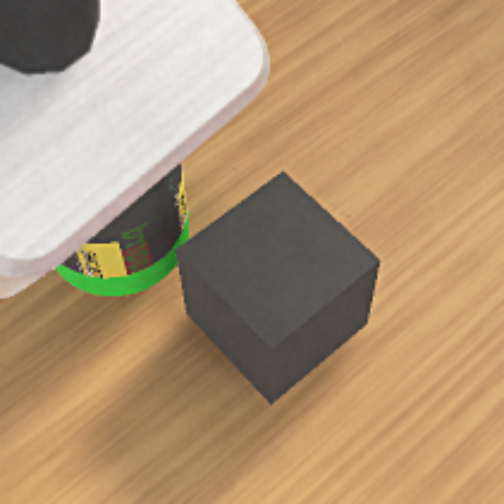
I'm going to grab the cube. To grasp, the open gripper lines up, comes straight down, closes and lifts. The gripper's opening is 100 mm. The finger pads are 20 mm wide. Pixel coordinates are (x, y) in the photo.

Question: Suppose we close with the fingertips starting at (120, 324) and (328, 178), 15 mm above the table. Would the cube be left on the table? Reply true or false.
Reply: false
